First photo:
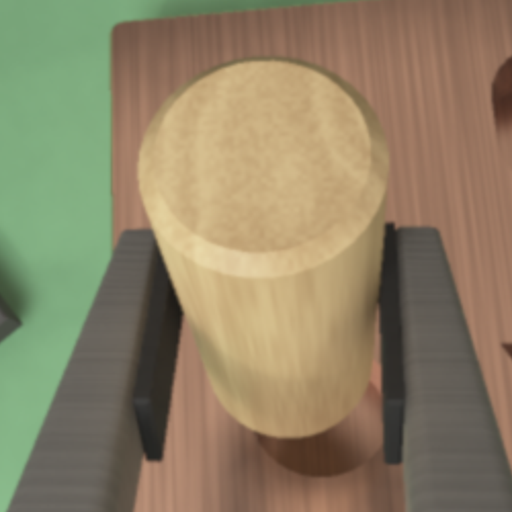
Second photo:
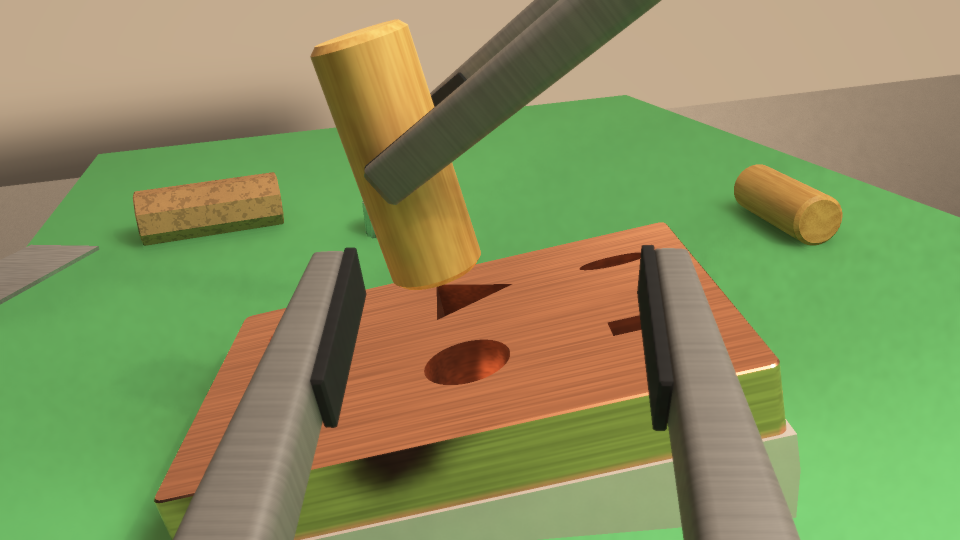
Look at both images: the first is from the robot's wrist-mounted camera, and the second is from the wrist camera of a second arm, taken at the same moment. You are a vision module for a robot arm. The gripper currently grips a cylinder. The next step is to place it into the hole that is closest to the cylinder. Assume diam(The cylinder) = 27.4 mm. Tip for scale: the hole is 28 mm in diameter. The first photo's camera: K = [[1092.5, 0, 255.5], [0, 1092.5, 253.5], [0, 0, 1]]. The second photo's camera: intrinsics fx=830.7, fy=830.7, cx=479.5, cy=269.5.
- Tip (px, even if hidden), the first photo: (290, 360)
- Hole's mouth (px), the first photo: (320, 405)
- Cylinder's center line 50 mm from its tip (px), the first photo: (272, 235)
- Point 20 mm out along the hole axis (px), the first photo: (317, 382)
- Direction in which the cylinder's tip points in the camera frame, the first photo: [0.07, 0.40, 0.91]
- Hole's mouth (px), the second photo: (467, 361)
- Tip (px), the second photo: (438, 271)
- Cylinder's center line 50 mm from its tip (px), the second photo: (383, 109)
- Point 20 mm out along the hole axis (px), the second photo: (452, 305)
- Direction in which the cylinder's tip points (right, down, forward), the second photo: [0.29, 0.89, 0.35]
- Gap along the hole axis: 33 mm
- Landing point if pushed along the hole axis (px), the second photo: (464, 368)
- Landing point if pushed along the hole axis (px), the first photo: (298, 401)
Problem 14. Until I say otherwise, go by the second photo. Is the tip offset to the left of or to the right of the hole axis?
Left
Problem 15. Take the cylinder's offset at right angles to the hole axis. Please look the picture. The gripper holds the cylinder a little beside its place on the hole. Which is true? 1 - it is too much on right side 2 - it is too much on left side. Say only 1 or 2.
2
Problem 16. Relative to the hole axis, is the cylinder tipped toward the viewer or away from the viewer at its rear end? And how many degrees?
Away, 1°
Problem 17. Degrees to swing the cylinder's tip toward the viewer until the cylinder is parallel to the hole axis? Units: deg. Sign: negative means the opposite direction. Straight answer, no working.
-1
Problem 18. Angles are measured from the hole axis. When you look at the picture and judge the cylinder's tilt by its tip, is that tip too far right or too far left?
The tip is too far right.
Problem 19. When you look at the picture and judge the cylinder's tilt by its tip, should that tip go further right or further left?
The tip should go further left.
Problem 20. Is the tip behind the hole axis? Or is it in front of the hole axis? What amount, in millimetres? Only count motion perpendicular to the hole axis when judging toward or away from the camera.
In front, 4 mm
